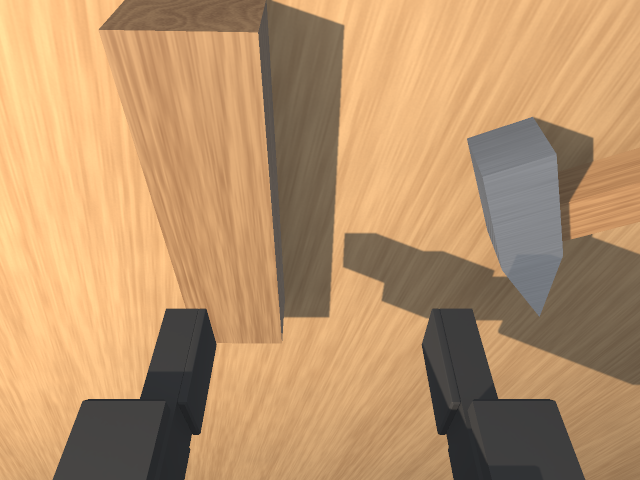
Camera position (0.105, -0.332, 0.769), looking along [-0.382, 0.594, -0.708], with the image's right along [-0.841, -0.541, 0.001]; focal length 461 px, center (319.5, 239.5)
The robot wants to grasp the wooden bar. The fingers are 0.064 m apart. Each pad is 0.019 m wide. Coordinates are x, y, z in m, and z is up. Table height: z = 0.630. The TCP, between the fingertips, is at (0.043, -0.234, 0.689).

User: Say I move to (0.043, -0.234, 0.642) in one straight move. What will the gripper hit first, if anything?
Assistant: The wooden bar

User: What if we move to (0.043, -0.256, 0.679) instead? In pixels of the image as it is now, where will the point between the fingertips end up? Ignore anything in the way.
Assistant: (360, 258)
